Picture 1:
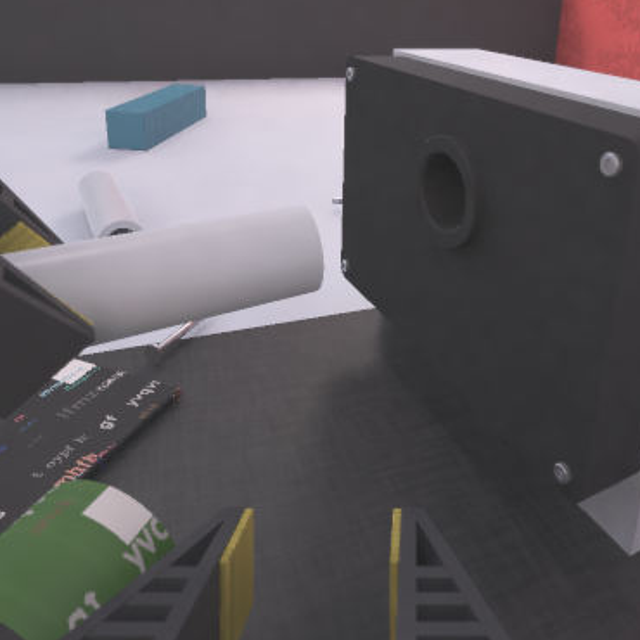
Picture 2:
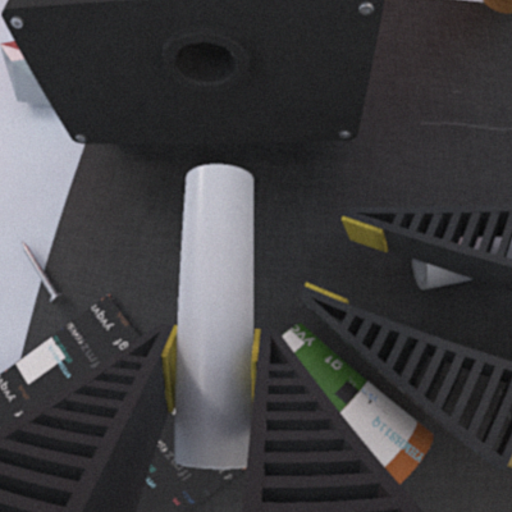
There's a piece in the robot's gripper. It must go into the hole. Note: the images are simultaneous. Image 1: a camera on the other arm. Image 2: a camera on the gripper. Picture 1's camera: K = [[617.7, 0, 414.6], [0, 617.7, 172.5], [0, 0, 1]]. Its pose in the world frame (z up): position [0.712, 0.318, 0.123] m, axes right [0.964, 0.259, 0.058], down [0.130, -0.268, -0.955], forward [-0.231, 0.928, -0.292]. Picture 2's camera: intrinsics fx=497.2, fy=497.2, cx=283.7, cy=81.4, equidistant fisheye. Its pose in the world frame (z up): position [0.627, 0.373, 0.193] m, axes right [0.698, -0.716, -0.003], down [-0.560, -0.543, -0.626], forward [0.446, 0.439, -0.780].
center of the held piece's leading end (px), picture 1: [306, 247]
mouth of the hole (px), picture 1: [441, 192]
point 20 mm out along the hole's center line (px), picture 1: [370, 202]
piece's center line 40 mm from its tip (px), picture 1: [102, 289]
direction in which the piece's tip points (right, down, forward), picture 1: [0.86, -0.14, 0.49]
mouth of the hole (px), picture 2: [205, 65]
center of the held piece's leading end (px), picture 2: [220, 179]
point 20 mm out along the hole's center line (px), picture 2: [200, 116]
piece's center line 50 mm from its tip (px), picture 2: [215, 356]
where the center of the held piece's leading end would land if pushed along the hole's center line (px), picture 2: [225, 76]
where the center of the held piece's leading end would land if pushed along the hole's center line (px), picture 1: [452, 222]
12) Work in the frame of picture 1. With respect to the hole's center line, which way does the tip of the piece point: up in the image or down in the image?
up
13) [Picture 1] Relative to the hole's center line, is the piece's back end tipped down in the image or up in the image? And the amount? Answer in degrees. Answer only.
down, 1.9 deg
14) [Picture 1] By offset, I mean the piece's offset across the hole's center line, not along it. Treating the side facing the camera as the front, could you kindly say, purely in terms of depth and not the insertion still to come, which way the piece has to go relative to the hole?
Toward the back
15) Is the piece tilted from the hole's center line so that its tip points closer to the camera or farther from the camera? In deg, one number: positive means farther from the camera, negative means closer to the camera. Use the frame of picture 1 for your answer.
-1.0
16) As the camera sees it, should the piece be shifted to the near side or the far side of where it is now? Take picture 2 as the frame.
the near side
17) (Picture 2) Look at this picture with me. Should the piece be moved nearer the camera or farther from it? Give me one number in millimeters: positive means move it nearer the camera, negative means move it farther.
+4.8 mm
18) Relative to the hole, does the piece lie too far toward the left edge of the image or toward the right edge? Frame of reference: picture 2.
It lies too far toward the right edge.
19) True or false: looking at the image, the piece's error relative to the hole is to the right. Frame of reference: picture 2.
True
